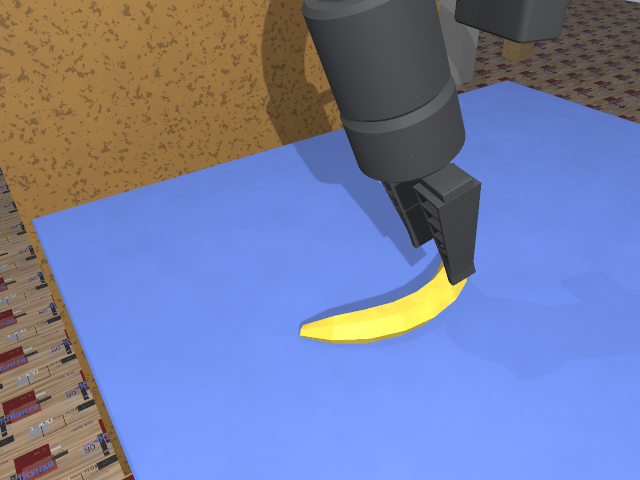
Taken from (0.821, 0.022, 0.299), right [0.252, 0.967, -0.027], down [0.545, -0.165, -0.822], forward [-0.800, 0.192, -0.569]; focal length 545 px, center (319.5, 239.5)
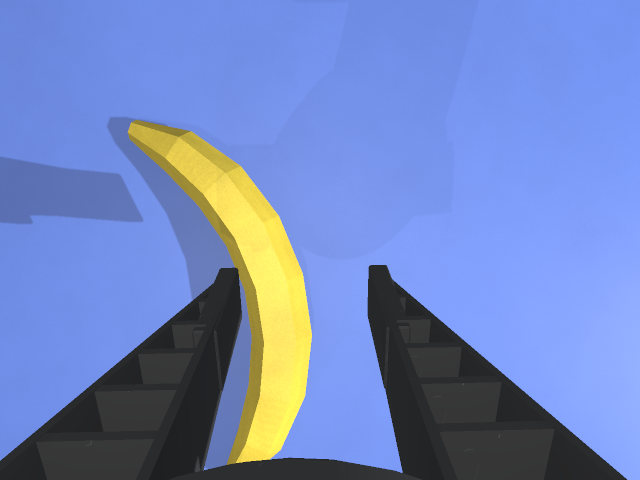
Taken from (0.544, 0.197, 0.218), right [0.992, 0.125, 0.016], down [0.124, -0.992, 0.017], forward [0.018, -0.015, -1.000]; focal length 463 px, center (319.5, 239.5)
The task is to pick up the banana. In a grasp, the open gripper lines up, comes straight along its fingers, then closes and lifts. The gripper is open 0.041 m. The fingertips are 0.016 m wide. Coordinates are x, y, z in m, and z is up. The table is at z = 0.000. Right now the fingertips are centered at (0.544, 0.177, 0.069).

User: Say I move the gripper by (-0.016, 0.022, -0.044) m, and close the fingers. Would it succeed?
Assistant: No

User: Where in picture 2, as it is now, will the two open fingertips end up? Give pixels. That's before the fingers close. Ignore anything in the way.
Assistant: (224, 221) and (323, 219)

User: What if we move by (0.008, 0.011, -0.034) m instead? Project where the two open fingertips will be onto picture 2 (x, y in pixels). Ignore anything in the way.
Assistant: (276, 258) and (379, 256)

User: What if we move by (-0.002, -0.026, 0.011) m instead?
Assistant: (218, 384) and (356, 381)

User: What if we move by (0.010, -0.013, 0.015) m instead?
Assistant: (259, 349) and (400, 346)
